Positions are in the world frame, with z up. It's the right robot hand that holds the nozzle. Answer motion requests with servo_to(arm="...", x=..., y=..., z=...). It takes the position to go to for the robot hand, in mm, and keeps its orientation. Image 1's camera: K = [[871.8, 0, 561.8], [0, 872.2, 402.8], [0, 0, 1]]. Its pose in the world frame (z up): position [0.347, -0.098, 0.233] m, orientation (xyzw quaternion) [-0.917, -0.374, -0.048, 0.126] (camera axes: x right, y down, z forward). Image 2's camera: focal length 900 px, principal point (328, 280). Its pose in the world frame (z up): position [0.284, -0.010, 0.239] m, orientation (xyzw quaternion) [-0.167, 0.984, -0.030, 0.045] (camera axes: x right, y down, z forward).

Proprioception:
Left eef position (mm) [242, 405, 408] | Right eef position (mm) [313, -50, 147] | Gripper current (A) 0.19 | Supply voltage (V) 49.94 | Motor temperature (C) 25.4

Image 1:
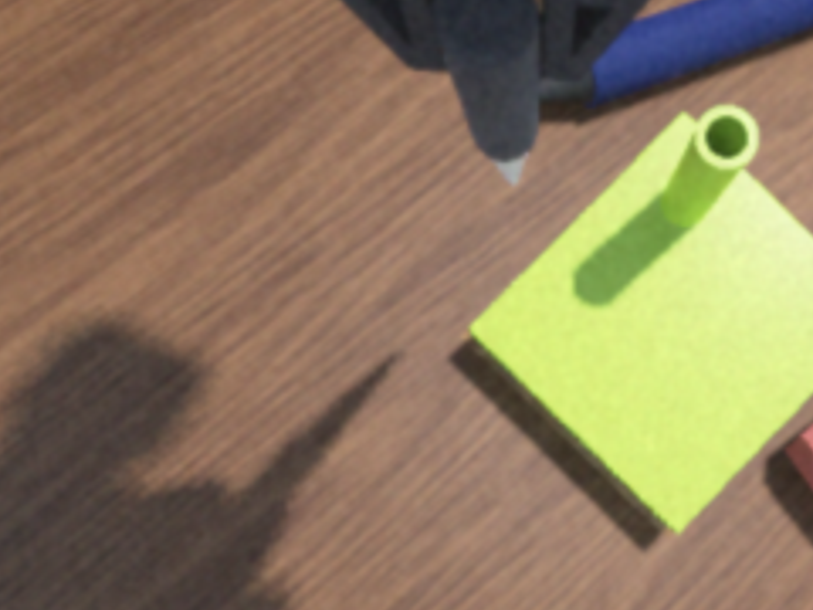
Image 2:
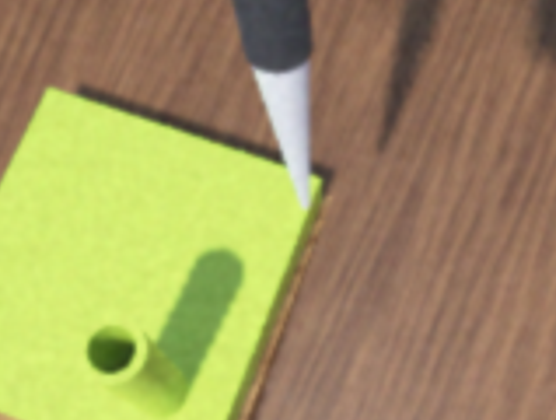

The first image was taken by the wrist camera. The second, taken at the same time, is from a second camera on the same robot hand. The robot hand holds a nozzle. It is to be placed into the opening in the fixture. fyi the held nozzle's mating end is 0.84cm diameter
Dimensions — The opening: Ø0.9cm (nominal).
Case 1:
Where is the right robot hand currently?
[313, -50, 147]
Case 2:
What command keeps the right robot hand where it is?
servo_to(arm="right", x=313, y=-50, z=147)
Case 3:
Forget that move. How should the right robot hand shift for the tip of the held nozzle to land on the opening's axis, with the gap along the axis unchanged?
servo_to(arm="right", x=336, y=-14, z=155)
